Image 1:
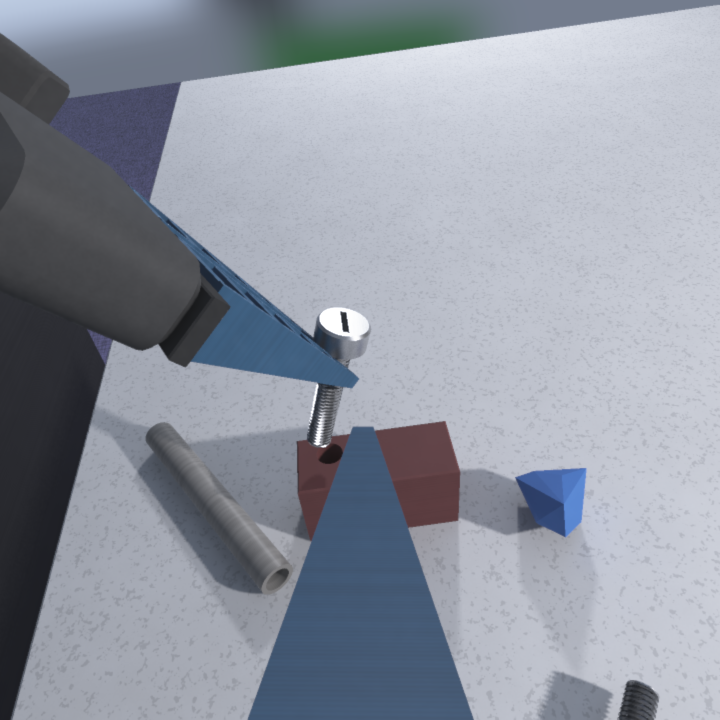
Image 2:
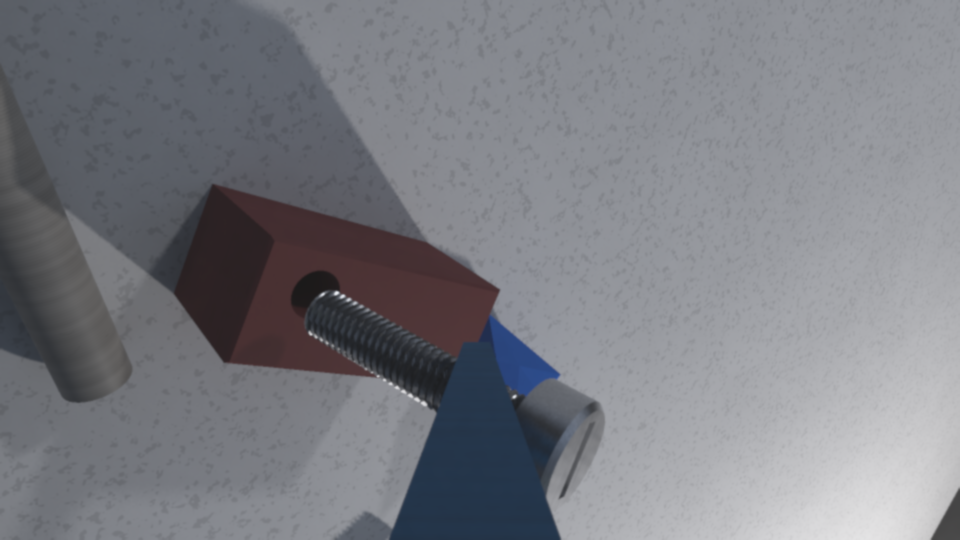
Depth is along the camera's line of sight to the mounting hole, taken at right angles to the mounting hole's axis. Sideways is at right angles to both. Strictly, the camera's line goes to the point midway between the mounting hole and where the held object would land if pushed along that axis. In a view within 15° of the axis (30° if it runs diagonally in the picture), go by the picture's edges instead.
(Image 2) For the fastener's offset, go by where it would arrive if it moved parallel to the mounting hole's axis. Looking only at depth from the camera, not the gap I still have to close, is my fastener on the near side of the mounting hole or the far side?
It's on the near side.
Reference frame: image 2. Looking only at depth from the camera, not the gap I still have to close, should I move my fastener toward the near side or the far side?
Toward the far side.
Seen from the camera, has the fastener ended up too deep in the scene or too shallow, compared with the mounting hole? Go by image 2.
Too shallow
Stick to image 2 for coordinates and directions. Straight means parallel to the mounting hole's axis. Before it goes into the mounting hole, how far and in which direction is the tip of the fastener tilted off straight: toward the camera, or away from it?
13.8° toward the camera
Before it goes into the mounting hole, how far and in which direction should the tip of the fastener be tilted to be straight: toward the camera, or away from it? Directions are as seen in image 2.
13.8° away from the camera
